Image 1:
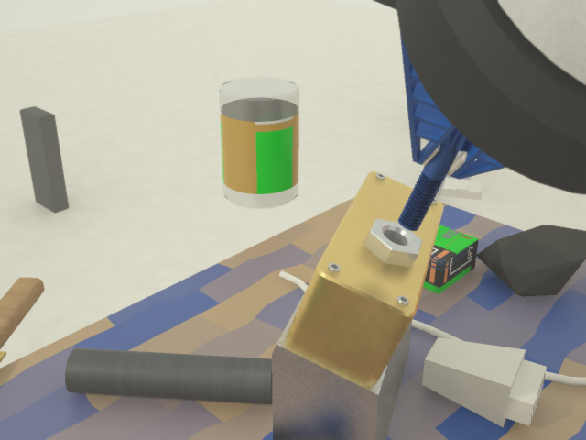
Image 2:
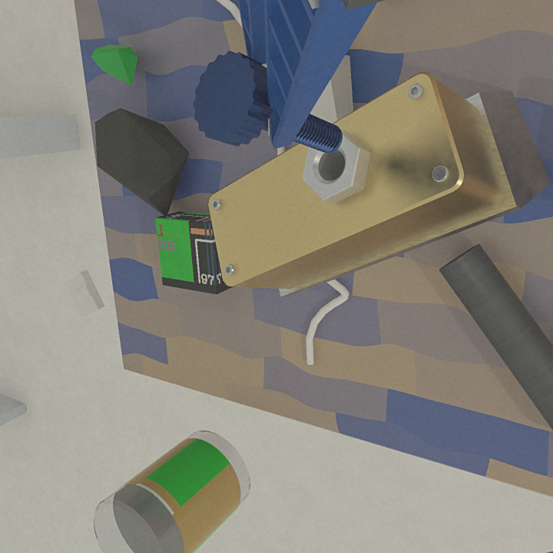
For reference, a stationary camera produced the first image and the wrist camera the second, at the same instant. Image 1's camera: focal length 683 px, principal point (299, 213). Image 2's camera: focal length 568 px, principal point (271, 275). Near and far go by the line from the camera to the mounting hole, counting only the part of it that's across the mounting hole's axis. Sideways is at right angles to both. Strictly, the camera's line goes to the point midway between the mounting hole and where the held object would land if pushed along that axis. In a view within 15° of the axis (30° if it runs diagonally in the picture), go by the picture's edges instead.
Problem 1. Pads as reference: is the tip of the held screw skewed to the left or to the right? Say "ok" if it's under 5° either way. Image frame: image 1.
ok
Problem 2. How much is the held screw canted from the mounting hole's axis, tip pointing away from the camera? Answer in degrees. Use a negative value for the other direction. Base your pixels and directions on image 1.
0.0
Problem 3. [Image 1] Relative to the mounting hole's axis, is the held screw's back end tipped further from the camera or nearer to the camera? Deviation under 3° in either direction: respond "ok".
ok
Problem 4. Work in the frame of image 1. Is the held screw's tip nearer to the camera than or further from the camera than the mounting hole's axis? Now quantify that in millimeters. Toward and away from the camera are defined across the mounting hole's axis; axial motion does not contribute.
Nearer, 8.3 mm
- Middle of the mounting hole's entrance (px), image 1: (397, 235)
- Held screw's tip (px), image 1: (408, 224)
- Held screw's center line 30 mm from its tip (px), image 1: (445, 150)
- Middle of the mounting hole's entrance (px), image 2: (329, 164)
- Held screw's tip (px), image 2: (331, 139)
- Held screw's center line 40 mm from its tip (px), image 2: (227, 97)
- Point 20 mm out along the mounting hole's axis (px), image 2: (286, 149)
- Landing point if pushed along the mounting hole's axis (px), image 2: (351, 147)
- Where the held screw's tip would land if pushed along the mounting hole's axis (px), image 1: (396, 247)
